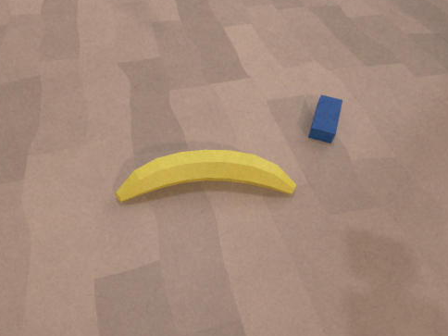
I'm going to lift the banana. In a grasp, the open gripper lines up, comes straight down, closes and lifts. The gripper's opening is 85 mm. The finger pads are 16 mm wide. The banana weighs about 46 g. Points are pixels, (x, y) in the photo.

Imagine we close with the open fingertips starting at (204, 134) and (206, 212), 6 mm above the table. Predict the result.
It's held firmly, and lifts cleanly.
